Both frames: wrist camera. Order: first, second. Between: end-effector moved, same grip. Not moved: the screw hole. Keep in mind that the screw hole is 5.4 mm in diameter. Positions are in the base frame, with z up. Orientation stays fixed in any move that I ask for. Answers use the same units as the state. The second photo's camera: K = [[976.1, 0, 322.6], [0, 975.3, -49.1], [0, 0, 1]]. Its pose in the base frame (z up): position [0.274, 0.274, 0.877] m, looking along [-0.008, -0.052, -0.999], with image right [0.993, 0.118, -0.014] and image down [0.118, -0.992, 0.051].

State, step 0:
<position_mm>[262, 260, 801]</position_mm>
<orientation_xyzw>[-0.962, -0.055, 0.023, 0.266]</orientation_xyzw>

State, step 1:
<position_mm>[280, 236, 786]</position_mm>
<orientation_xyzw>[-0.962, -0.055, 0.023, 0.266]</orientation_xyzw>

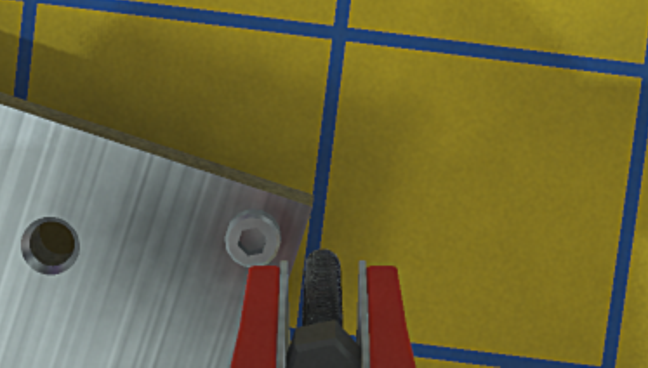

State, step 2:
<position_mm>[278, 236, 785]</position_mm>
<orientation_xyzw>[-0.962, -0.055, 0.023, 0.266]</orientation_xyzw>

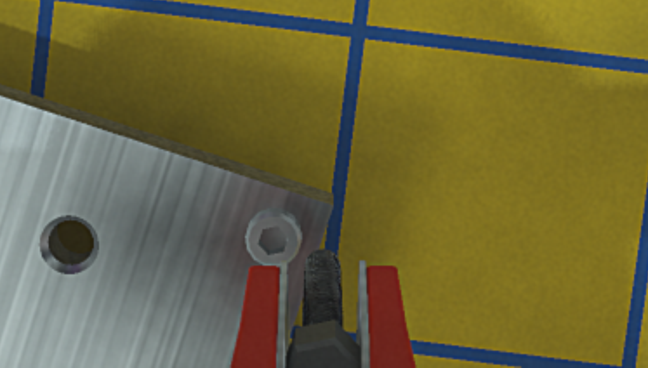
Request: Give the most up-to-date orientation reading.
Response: [-0.962, -0.055, 0.023, 0.266]
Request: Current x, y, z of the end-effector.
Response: [278, 236, 785]
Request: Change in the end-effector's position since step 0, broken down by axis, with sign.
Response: [16, -24, -16]
